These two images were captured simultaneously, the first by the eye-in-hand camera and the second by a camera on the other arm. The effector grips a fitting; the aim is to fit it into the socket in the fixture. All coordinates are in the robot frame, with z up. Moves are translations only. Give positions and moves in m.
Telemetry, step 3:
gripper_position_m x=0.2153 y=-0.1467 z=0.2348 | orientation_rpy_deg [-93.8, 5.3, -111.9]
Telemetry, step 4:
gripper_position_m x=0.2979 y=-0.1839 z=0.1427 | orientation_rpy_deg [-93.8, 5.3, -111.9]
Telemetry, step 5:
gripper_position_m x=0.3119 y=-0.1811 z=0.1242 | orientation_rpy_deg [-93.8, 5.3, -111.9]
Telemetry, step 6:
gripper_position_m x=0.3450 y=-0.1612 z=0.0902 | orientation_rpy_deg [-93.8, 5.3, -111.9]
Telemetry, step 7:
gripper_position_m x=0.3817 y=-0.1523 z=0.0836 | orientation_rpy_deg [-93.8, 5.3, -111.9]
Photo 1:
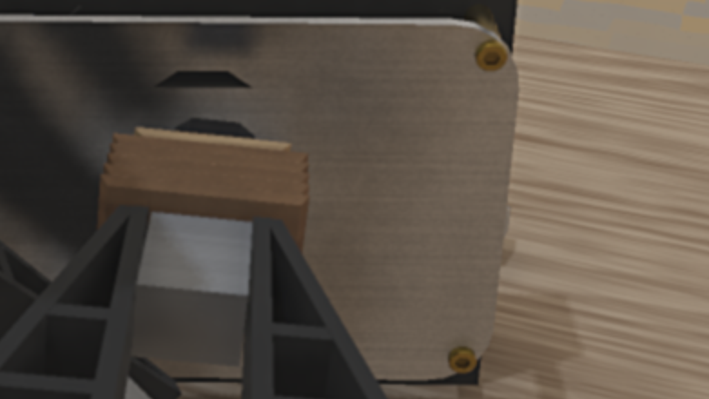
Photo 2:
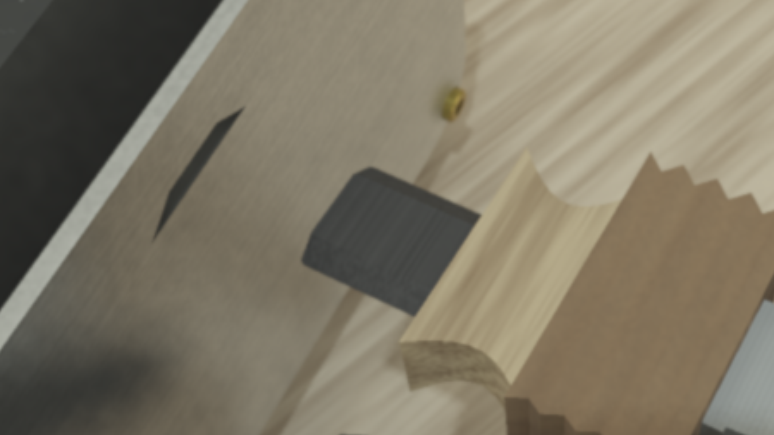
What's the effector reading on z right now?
0.0836 m

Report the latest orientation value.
[-93.8, 5.3, -111.9]
